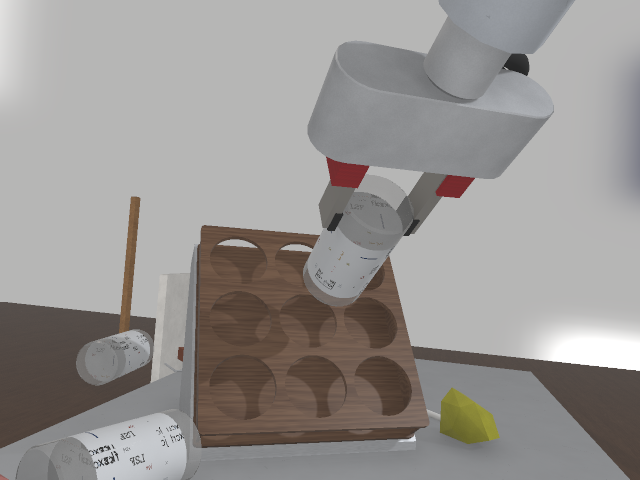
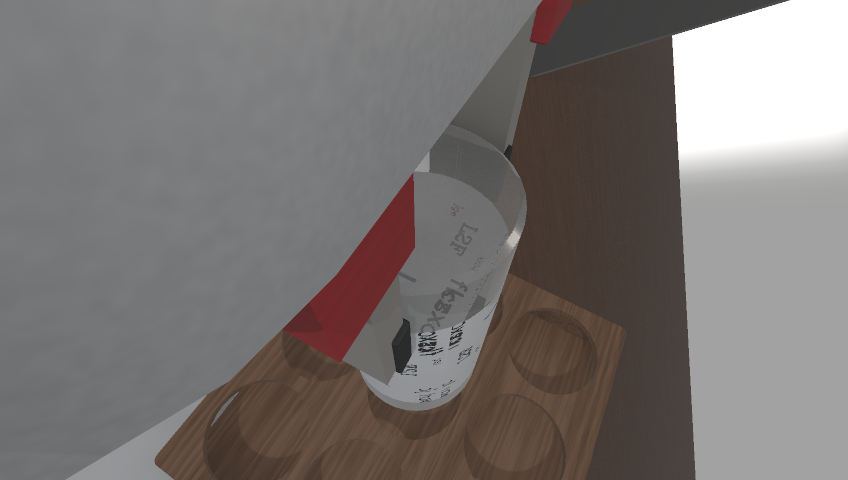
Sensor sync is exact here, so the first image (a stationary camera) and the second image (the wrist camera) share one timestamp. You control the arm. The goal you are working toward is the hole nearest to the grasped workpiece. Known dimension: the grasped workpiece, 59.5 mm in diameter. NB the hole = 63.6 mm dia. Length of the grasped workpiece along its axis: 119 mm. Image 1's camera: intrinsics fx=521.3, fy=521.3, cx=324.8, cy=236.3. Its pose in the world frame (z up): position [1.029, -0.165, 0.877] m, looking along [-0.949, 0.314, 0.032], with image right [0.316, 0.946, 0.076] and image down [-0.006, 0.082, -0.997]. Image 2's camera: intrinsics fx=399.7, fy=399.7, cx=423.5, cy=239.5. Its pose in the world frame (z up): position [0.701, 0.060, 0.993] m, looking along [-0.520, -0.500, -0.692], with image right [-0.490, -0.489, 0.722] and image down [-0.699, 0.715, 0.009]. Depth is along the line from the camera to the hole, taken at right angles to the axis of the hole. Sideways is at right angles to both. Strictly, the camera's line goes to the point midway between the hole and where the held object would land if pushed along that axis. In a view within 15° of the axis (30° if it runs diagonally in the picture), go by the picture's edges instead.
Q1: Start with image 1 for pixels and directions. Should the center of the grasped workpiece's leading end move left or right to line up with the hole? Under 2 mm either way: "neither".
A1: neither
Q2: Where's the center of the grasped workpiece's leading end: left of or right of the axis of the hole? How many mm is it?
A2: right, 0.4 mm
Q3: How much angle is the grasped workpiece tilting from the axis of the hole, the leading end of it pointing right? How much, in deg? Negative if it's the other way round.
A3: -1
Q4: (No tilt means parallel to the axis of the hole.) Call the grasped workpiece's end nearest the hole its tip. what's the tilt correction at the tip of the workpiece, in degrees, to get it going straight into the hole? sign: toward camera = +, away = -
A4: +2°
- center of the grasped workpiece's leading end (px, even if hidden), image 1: (332, 279)
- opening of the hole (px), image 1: (308, 320)
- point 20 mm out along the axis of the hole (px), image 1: (313, 310)
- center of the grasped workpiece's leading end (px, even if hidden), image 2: (416, 348)
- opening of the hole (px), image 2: (414, 387)
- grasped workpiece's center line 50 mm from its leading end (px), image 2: (415, 305)
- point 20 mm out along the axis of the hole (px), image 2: (415, 379)
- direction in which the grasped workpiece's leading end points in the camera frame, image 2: [-0.01, 0.57, 0.82]
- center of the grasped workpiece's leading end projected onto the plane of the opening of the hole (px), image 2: (414, 388)
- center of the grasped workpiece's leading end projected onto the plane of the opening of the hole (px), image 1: (309, 319)
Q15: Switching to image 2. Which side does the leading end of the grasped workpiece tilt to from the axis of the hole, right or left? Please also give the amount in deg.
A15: right, 2°
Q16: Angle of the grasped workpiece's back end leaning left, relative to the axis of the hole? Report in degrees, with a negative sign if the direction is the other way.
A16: 2
